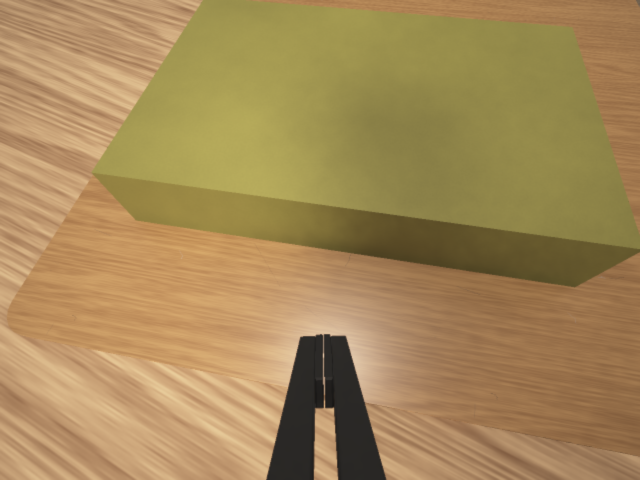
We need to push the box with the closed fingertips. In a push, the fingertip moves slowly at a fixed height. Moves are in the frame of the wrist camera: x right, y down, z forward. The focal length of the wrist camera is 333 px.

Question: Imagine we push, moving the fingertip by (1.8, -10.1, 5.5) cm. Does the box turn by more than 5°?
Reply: No

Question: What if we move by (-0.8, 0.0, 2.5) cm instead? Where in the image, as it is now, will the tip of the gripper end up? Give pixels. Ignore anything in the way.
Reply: (304, 327)

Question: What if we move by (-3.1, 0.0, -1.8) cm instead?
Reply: (215, 366)

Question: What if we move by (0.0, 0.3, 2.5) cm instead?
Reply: (322, 334)
